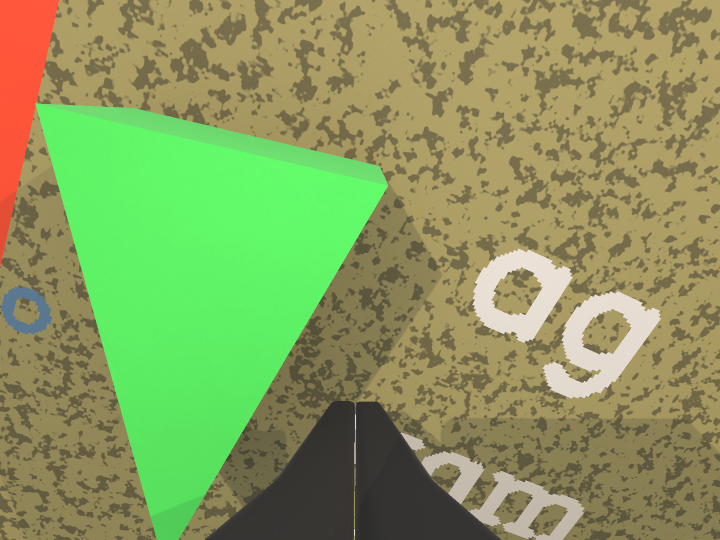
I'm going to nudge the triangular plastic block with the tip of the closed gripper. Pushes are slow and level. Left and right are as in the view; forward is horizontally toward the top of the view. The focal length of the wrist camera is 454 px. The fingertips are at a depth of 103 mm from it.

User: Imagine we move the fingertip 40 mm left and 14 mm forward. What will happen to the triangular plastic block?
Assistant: It slides, and turns clockwise by about 40° (seen from above).
